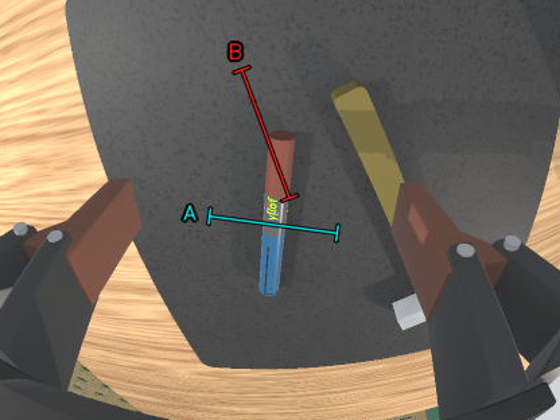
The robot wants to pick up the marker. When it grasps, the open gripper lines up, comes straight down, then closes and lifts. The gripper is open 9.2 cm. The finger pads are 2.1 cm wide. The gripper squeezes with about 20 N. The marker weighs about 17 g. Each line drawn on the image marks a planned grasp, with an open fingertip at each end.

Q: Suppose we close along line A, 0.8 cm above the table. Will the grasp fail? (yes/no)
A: no
